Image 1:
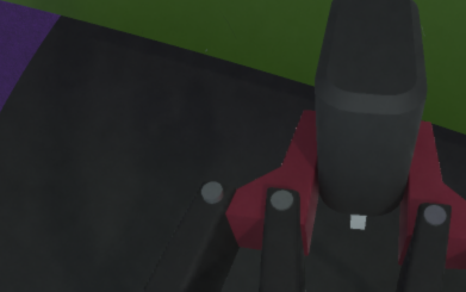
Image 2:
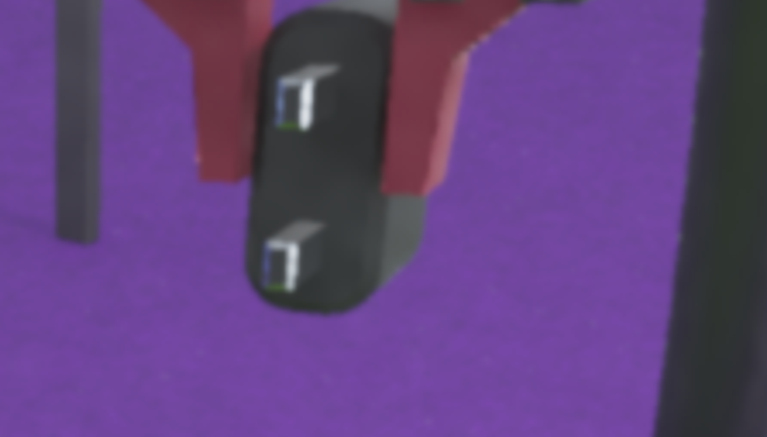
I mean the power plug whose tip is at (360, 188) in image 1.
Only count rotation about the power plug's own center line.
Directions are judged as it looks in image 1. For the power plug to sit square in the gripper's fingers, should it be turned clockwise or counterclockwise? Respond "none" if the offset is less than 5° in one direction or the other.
none

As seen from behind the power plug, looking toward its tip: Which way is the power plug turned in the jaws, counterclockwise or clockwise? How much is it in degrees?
counterclockwise, 1°

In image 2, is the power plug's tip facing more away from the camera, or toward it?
toward
